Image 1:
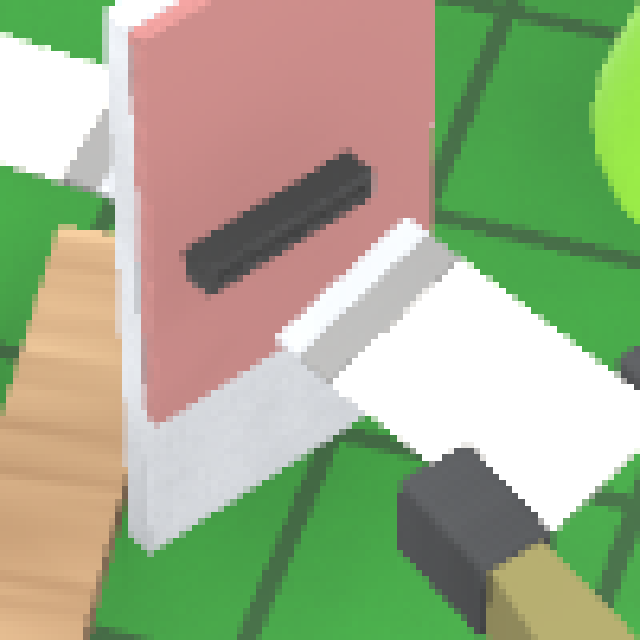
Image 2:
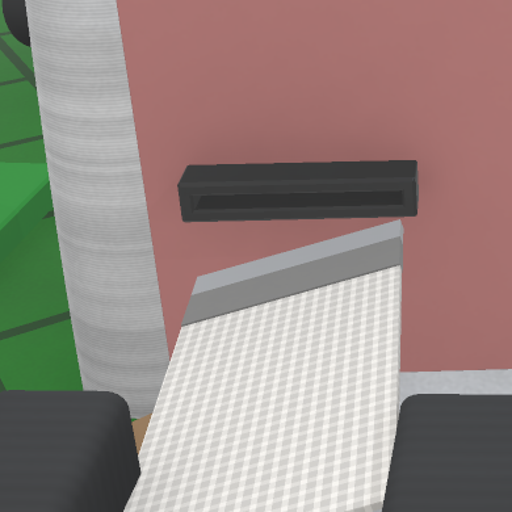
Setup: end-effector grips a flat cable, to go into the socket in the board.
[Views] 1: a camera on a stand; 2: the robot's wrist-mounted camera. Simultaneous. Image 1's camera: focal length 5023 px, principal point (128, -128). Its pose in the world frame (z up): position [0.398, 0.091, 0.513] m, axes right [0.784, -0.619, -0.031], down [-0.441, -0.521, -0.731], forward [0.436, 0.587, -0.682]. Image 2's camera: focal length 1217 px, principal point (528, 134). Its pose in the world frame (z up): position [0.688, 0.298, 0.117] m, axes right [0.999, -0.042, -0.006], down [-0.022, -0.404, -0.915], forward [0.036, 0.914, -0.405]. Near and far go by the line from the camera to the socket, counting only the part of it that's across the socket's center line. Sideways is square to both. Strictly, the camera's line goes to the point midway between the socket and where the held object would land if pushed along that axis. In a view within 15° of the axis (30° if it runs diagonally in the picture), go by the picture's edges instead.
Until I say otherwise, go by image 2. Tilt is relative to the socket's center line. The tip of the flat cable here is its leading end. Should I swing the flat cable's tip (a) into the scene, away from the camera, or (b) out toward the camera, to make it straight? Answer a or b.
b

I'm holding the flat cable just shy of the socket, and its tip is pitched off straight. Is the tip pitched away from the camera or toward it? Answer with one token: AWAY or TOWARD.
AWAY

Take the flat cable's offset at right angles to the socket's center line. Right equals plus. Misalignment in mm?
2 mm

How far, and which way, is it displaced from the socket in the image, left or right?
2 mm right

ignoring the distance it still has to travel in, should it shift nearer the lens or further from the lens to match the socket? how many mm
nearer the lens, 2 mm

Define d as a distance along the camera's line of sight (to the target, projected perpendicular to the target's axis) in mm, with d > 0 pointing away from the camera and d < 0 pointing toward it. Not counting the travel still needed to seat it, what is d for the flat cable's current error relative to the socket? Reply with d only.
2

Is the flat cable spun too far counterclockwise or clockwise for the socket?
Counterclockwise

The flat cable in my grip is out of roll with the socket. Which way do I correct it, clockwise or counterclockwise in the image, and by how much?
Clockwise, by 15°.

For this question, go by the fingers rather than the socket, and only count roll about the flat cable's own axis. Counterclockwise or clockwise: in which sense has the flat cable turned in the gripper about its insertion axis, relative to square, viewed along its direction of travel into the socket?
Counterclockwise

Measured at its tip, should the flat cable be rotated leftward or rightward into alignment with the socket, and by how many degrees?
Rightward, 2°

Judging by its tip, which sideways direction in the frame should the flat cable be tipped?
Right
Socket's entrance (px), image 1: (293, 234)
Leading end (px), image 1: (342, 278)
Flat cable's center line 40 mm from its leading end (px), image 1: (570, 455)
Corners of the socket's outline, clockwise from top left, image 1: (219, 274), (365, 185), (365, 195), (219, 284)
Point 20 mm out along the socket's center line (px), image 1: (397, 327)
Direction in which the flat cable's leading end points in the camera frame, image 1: [-0.65, -0.48, 0.59]
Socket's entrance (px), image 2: (298, 201)
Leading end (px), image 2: (300, 252)
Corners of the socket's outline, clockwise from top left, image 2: (192, 196), (401, 191), (402, 205), (194, 211)
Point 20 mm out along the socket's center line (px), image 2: (271, 293)
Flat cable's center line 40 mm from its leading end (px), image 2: (255, 492)
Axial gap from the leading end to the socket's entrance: 8 mm
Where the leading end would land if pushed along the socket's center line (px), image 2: (309, 217)
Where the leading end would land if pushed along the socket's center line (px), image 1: (300, 241)
